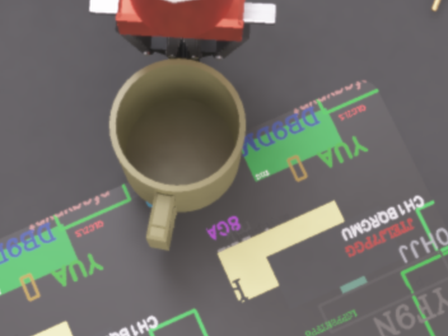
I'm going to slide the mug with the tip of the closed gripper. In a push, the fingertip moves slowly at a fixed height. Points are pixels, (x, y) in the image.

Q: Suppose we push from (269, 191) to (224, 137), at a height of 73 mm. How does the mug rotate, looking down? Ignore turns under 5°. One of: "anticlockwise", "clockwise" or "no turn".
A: anticlockwise
